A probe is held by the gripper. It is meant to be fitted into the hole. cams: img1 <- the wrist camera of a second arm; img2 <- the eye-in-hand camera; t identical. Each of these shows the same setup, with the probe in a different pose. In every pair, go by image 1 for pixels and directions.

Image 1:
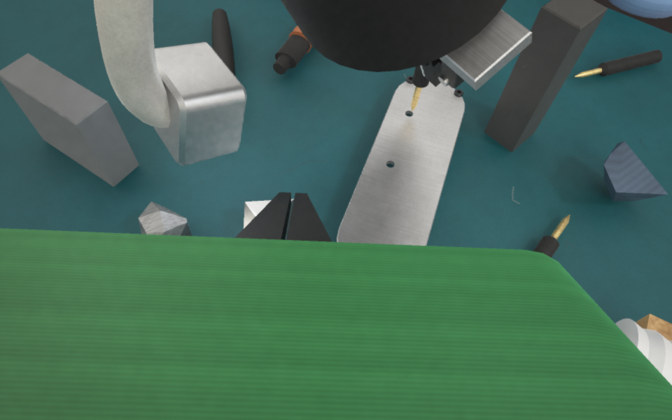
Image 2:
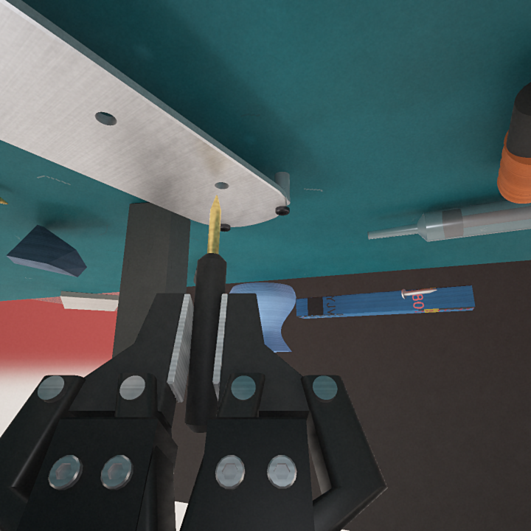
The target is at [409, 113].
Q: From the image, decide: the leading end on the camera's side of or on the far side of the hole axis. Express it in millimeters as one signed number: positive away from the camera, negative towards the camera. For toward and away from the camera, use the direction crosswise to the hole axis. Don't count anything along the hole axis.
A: -1
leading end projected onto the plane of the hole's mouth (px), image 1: [411, 115]
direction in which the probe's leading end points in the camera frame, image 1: [-0.06, 0.52, 0.85]

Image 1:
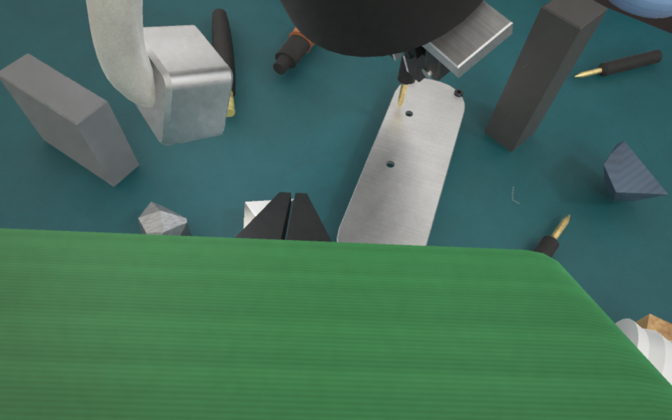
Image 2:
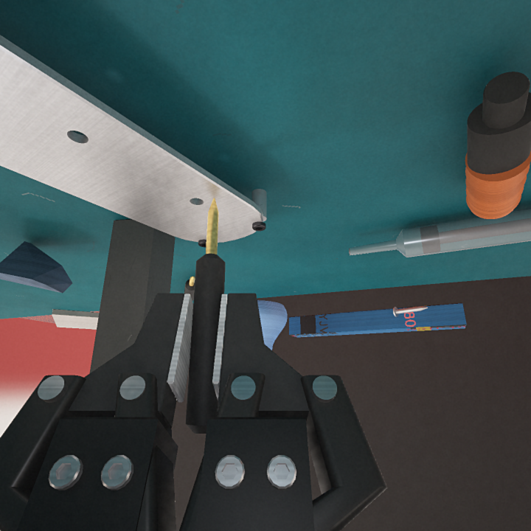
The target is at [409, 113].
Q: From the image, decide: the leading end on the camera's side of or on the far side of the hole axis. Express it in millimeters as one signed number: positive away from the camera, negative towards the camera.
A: 2
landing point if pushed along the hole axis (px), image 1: [399, 108]
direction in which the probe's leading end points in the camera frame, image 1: [-0.05, 0.54, 0.84]

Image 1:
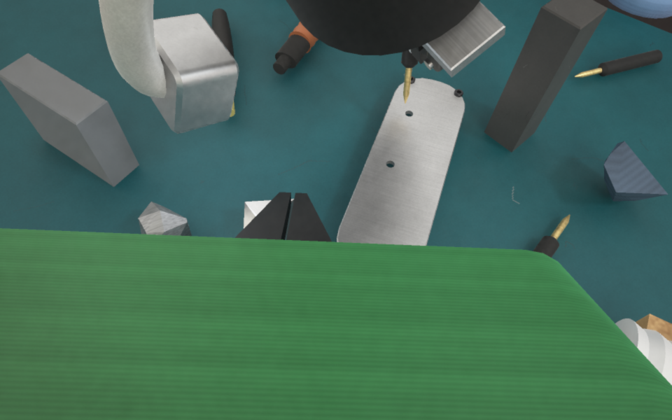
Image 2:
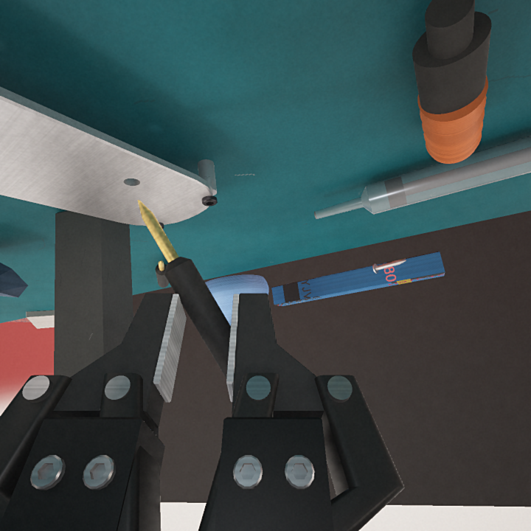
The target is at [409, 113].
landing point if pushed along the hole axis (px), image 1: [403, 112]
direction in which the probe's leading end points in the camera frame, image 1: [-0.03, 0.86, 0.51]

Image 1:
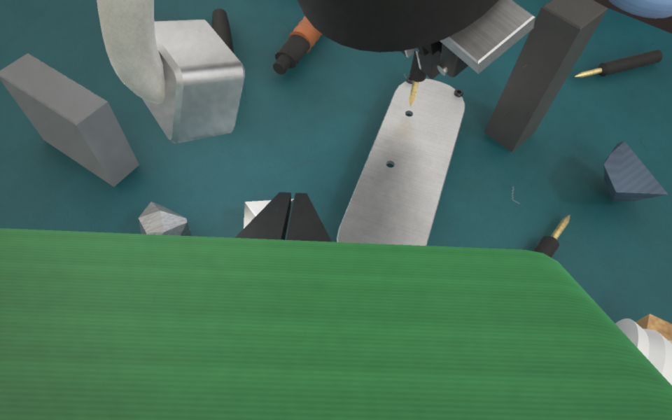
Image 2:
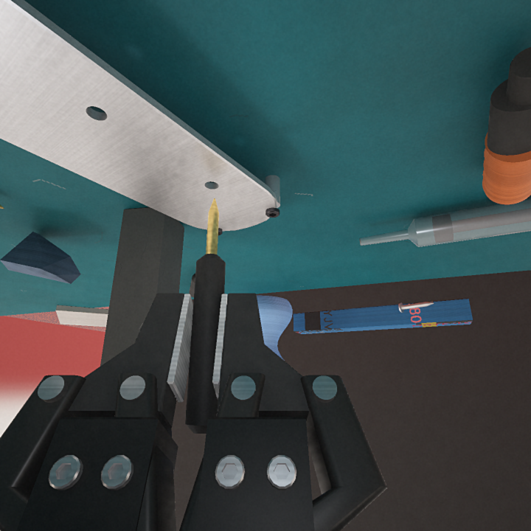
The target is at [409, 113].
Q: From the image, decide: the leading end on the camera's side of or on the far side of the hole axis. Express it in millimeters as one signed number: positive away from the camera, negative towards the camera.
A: 1
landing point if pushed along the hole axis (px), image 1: [408, 112]
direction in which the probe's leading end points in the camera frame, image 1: [-0.04, 0.53, 0.85]

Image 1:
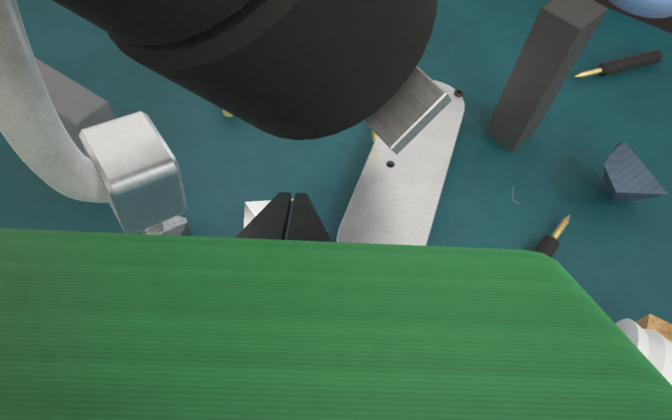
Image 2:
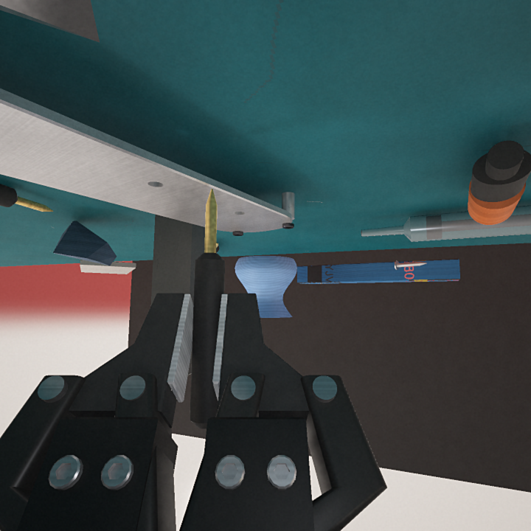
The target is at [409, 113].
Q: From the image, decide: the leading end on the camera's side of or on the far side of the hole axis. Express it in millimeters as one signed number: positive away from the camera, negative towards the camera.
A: -23
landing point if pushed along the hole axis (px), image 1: [373, 142]
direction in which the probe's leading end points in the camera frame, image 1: [-0.04, 0.53, 0.85]
